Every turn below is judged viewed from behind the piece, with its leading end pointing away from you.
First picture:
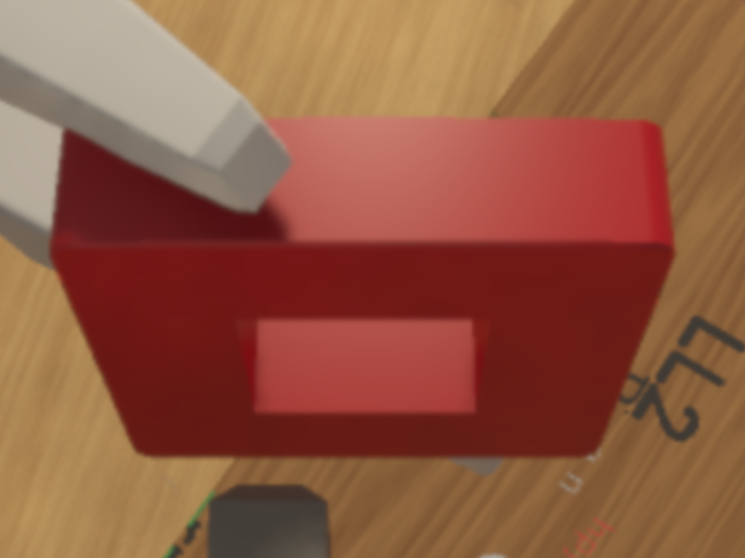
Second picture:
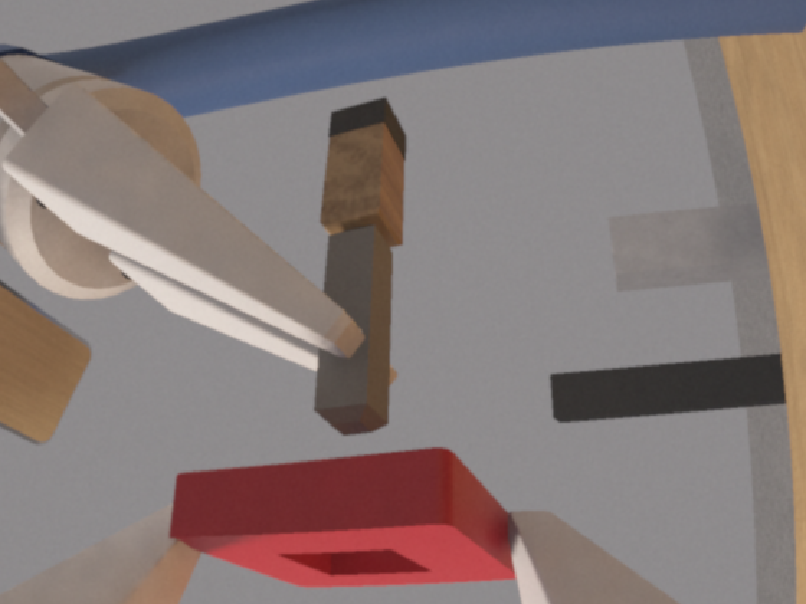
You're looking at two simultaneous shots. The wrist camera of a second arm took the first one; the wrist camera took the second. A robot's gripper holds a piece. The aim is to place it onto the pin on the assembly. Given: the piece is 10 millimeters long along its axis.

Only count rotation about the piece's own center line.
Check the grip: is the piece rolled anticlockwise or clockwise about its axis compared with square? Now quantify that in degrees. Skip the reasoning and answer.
Anticlockwise, 20°
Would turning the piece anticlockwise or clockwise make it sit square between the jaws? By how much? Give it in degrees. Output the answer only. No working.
Clockwise, 20°
